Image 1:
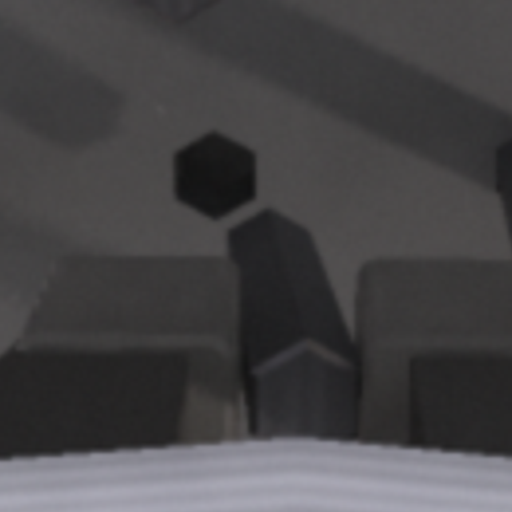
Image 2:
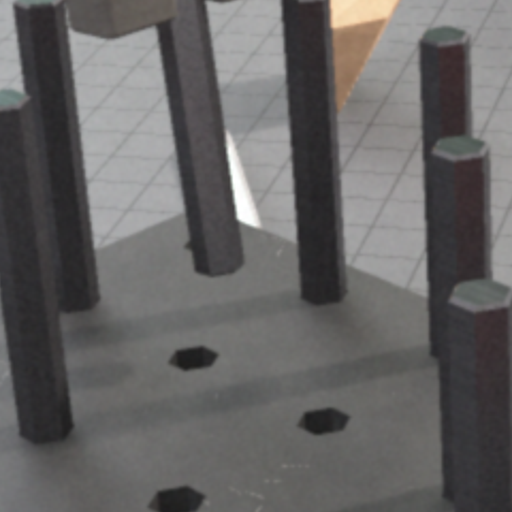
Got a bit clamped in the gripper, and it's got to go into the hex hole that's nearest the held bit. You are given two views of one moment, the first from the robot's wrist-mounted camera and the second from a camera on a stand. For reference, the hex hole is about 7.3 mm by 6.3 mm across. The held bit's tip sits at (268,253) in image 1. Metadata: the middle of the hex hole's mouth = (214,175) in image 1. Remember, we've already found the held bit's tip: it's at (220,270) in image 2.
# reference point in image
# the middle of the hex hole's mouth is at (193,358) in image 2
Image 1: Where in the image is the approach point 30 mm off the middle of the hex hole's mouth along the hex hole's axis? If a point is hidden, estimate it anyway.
(199,304)
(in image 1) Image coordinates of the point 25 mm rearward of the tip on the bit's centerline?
(283,311)
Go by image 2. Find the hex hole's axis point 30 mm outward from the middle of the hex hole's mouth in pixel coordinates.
(174,157)
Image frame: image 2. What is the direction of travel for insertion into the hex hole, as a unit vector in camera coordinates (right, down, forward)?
[0.01, 0.88, 0.47]
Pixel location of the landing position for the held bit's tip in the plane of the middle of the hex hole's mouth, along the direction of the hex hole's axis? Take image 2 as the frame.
(227,352)
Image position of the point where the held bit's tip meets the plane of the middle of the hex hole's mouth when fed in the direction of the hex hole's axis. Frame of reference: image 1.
(270,202)
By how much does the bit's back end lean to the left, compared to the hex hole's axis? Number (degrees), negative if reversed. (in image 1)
-2
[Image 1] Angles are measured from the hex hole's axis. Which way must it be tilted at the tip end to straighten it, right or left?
right
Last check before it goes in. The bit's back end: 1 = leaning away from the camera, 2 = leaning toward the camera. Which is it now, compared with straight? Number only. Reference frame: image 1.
2
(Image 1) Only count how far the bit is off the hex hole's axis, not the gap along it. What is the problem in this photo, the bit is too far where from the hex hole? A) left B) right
B
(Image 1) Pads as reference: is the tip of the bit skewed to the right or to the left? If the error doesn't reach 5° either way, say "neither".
neither
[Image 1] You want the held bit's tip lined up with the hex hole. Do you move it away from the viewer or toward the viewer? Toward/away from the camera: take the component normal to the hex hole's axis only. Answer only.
toward
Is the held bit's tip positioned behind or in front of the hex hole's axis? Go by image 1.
behind
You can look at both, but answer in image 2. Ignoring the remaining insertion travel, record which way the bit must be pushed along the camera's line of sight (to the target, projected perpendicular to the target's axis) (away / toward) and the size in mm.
Toward, 0.9 mm
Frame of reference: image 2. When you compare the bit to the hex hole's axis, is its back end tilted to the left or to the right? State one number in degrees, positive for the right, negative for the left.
-3
